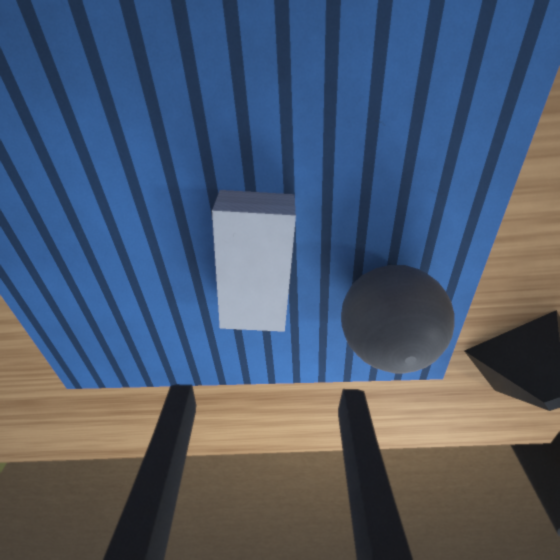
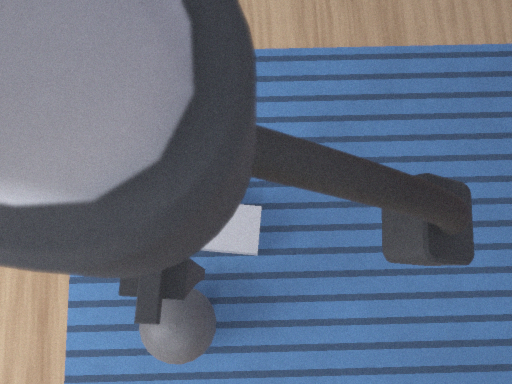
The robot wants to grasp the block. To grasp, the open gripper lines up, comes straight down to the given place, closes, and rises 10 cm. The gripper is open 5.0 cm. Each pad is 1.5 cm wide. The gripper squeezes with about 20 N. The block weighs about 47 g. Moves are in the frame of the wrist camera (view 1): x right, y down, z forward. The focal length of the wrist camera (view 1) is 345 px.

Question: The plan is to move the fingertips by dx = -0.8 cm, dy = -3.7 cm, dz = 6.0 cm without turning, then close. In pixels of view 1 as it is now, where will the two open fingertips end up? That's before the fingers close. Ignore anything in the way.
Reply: (207, 285) and (303, 288)

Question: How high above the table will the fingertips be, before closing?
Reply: 1.3 cm

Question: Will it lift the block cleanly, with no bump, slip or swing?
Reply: Yes

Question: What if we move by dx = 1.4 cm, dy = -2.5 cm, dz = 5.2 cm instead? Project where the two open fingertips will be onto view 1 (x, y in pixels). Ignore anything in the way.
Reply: (249, 309) and (350, 312)

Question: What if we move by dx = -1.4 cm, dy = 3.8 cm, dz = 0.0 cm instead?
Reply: (154, 505) and (300, 508)

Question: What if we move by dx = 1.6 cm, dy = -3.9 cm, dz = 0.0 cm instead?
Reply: (242, 281) and (387, 285)
